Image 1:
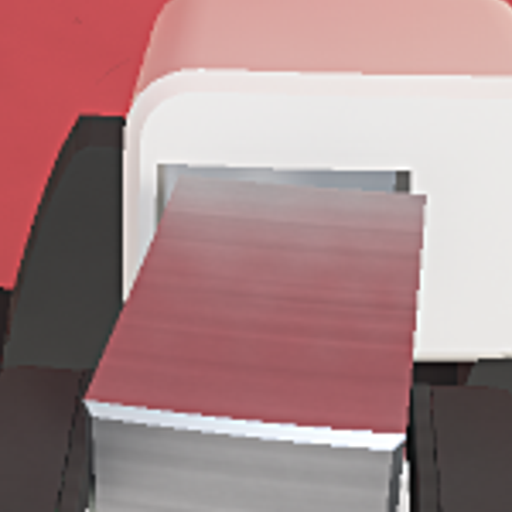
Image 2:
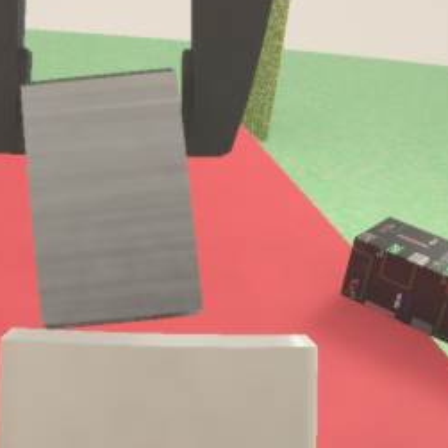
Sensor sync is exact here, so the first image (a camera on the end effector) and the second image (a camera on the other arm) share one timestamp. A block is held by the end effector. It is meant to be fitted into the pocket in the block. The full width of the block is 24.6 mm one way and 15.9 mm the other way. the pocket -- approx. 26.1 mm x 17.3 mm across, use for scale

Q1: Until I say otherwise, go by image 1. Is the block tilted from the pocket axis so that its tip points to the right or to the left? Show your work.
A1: Tip at [300, 247]
30 mm back along its center line: [256, 431]
If it were straight, that would be at [307, 397]
The difference has a component of 51.9 px to the left
At about 12.17 px/mm, that's 51.9 / 12.17 = 4.3 mm
Its tail end leans asin(4.3 / 30) = 8° that way, so its tip points to the right
Final answer: right
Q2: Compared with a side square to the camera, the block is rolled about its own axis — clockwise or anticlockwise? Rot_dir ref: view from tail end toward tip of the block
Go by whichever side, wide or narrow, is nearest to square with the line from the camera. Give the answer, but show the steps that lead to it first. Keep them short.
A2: Across its tip, its midline runs from [189, 236] to [412, 256]
Square to the camera, that would run from [190, 223] to [410, 270]
So it's rolled about 9° anticlockwise
Final answer: anticlockwise
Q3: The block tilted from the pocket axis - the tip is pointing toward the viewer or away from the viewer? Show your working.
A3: Tip at [300, 247]
30 mm back along its center line: [256, 431]
If it were straight, that would be at [307, 397]
The difference has a component of 35.4 px away from the viewer
At about 9.87 px/mm, that's 35.4 / 9.87 = 3.6 mm
Its tail end leans asin(3.6 / 30) = 7° that way, so its tip points toward the viewer
Final answer: toward
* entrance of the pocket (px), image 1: [281, 244]
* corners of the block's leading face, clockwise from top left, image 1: [189, 178], [417, 197], [407, 312], [189, 292]
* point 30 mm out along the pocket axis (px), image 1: [283, 389]
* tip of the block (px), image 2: [123, 318]
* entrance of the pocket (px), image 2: [111, 333]
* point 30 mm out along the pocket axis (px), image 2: [117, 155]
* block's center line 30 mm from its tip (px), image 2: [105, 138]
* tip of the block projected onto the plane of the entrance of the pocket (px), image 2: [123, 334]
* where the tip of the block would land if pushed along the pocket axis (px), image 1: [299, 237]
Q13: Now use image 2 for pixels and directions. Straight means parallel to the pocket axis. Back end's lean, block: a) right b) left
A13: b
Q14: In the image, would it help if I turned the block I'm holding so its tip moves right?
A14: No
